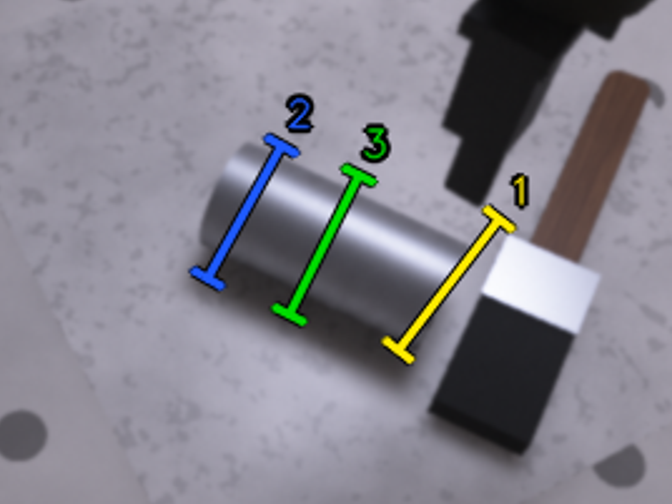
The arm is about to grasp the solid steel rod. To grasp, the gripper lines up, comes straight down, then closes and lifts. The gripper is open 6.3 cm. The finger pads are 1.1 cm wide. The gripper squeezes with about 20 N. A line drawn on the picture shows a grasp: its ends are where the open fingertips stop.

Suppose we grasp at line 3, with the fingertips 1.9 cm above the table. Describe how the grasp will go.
It's held firmly, and lifts cleanly.
